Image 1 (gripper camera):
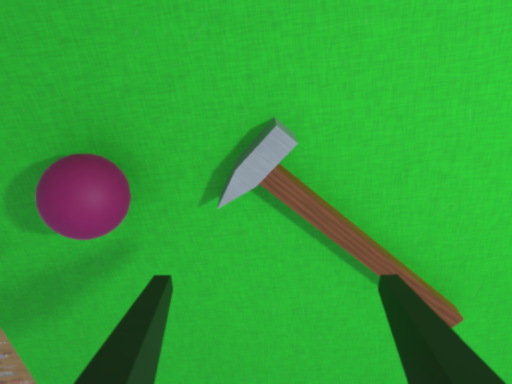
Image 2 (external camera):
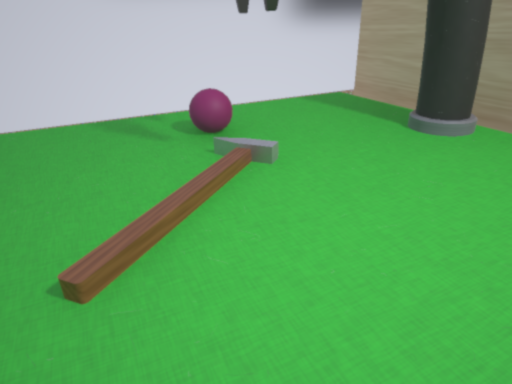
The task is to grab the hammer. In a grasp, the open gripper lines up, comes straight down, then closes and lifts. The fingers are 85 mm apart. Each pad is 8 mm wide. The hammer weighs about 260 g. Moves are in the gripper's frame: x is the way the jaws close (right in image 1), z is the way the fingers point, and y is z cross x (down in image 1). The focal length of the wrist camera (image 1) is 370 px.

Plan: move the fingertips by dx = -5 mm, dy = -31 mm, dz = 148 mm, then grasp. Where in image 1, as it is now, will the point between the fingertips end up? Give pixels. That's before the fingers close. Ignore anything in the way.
(258, 108)

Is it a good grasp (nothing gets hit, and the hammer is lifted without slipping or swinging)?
No.

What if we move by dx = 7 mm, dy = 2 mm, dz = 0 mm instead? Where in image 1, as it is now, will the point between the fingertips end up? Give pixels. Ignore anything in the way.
(292, 284)

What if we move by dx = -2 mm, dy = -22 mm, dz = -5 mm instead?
(273, 245)

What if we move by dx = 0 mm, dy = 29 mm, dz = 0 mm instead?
(274, 331)

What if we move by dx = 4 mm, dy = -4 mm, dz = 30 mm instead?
(281, 232)
